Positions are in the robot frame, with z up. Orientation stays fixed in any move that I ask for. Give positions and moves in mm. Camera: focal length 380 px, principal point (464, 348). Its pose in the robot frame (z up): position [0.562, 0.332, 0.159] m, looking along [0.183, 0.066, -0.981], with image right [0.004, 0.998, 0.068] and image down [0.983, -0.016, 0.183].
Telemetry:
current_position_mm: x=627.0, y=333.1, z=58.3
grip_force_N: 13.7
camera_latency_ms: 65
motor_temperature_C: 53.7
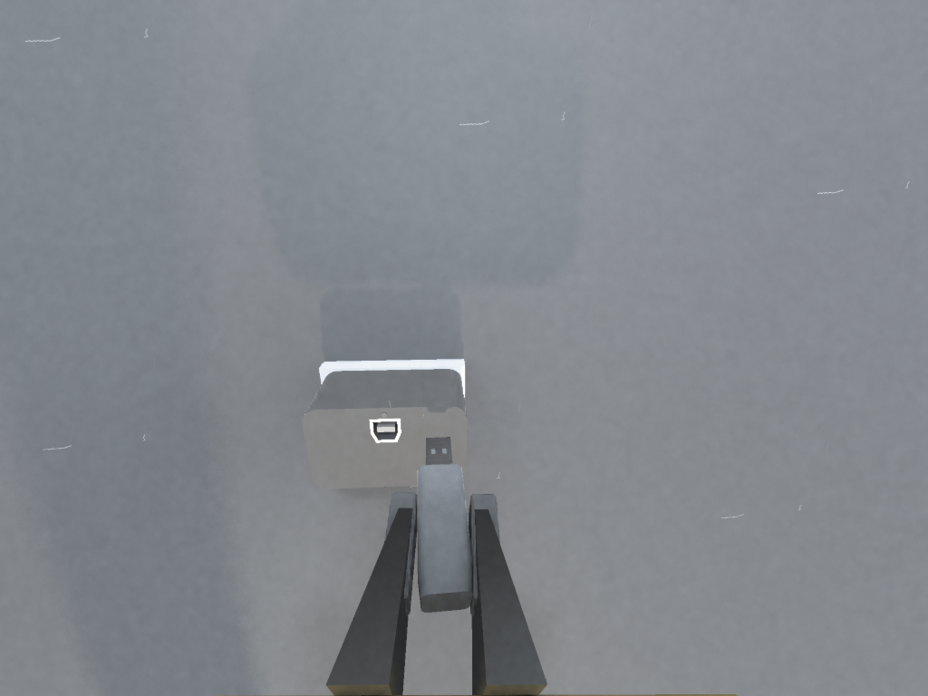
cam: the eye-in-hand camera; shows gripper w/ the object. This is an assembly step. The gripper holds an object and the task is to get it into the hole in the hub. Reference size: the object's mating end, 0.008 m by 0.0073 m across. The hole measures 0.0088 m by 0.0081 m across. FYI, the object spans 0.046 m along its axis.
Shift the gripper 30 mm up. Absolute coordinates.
x=627.0, y=333.1, z=88.3
